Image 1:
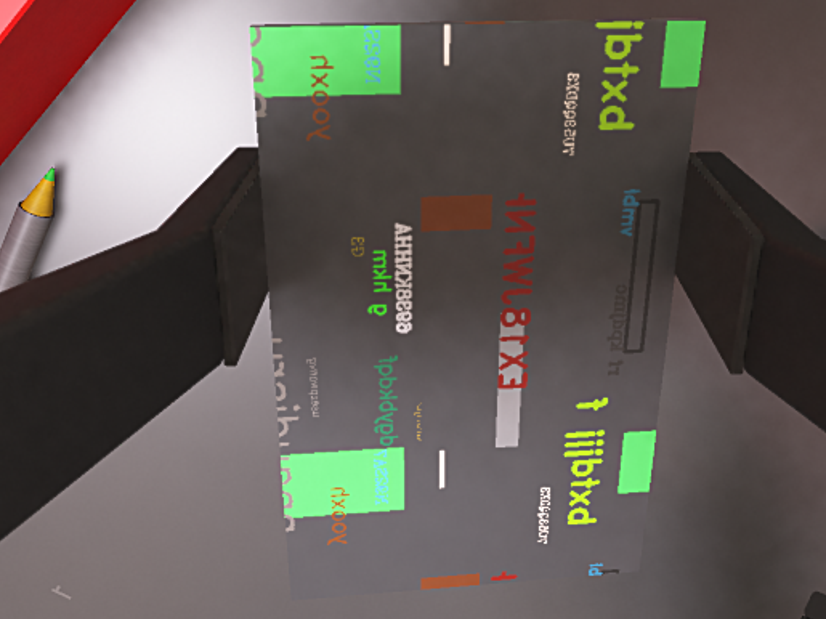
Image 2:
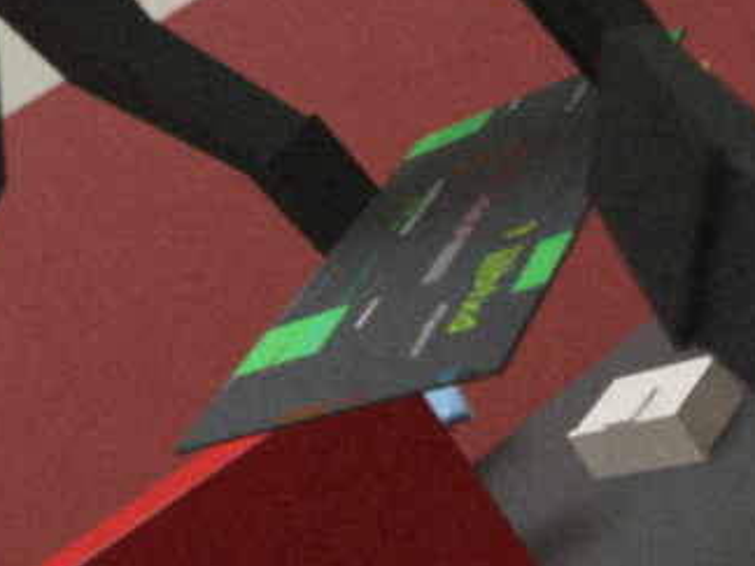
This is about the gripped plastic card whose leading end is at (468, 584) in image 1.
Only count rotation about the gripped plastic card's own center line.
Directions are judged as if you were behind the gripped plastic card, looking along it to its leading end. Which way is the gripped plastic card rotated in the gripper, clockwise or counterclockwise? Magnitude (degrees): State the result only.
8° counterclockwise
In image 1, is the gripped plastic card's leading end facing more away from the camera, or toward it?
Away
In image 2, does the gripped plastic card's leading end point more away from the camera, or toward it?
Toward
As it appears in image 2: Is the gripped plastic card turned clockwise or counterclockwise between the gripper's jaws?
Clockwise
